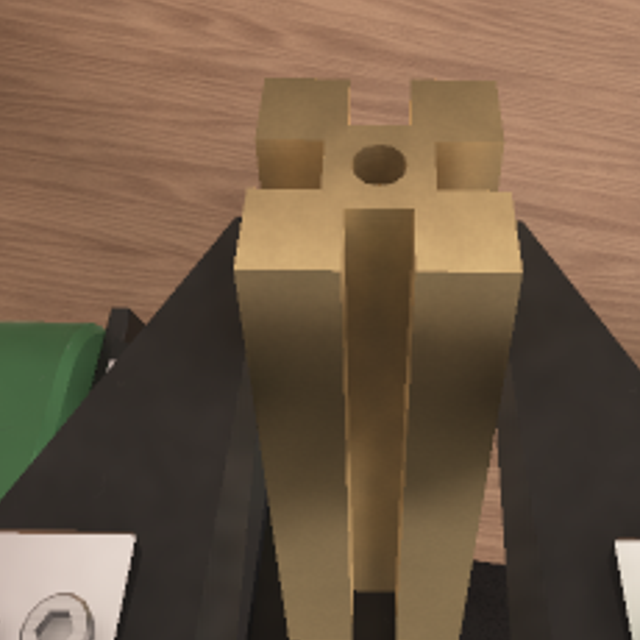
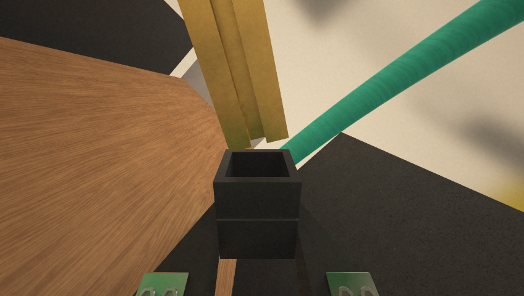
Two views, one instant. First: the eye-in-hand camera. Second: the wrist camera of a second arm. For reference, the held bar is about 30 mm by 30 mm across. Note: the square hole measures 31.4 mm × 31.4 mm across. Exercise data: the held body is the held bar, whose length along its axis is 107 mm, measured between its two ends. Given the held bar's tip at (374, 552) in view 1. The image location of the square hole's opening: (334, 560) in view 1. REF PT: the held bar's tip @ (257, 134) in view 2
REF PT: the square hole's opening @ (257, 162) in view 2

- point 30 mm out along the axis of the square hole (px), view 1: (341, 535)
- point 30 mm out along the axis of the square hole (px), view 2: (257, 108)
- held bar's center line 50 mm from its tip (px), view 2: (230, 33)
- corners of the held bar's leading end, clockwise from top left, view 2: (232, 131), (279, 119), (289, 137), (229, 152)
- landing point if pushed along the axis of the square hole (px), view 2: (257, 157)
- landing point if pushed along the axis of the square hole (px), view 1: (369, 563)

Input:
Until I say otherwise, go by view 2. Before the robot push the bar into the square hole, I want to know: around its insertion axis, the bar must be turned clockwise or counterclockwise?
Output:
Clockwise

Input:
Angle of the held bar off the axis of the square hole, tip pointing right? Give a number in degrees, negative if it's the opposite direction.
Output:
13.7

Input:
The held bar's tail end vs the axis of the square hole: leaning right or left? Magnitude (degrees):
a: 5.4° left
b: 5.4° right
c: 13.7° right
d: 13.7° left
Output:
d

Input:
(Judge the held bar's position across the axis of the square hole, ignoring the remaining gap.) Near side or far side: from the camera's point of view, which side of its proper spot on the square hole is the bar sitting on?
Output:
Far side

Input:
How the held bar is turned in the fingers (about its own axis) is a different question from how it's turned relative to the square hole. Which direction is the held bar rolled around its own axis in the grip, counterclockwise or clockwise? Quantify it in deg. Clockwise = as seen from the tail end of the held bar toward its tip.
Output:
0.0°

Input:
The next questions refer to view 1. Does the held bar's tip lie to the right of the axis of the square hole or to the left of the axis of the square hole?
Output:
right

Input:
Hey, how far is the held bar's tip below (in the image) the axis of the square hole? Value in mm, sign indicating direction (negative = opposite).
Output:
0.5
